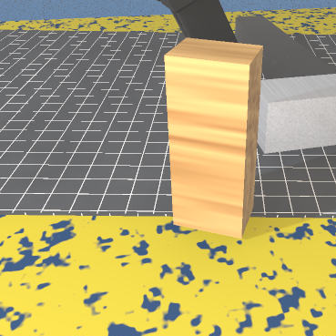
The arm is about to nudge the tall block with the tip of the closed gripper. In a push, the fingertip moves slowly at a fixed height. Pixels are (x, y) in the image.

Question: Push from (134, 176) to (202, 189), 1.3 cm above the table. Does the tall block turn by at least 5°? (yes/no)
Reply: no
